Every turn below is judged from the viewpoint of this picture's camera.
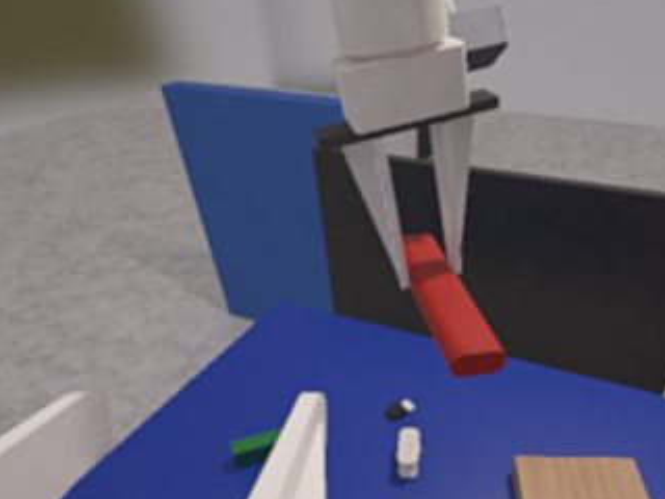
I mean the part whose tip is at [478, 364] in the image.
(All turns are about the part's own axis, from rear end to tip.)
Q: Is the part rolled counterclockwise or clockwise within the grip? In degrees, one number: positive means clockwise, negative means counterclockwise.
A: 13
